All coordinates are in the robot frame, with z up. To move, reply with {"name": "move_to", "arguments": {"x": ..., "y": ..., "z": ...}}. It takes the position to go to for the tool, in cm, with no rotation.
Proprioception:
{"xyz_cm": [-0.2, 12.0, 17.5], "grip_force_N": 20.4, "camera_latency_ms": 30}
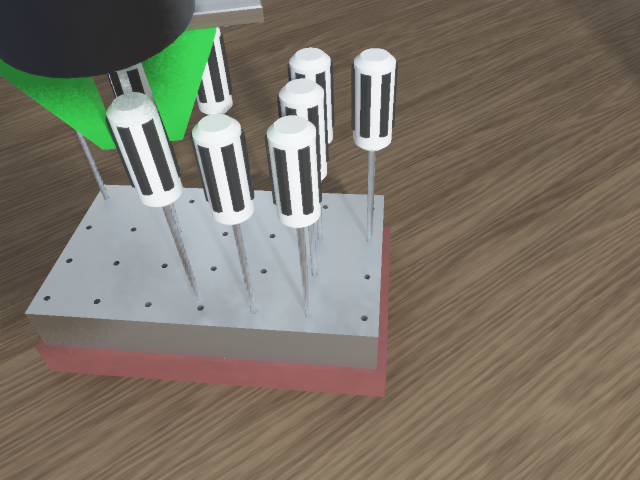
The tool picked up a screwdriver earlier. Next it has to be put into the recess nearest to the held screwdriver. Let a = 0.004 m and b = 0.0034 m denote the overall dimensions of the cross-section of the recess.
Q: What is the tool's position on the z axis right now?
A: 17.5 cm

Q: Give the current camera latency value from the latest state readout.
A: 30 ms
